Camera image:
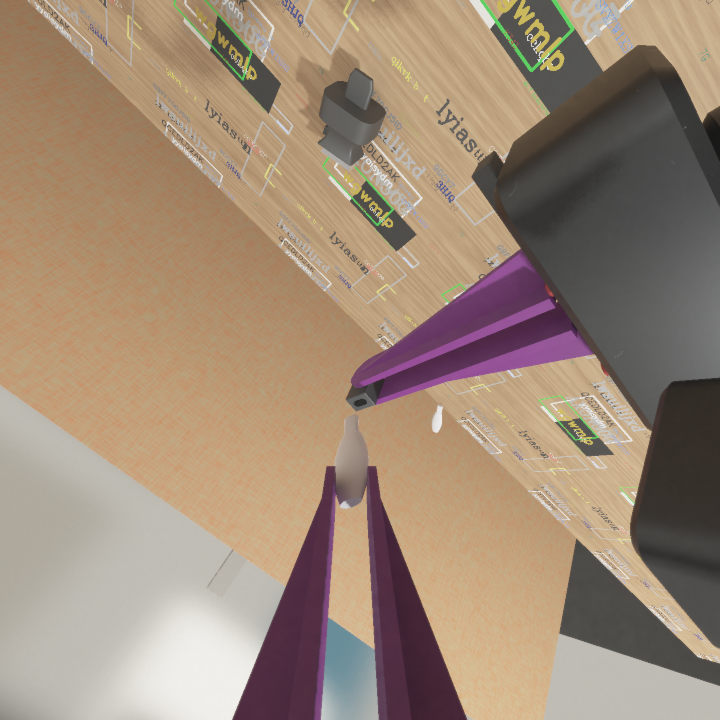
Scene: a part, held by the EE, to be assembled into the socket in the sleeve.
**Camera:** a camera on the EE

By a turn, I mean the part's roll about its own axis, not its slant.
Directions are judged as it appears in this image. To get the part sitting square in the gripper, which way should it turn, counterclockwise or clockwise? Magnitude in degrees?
Clockwise, 23°
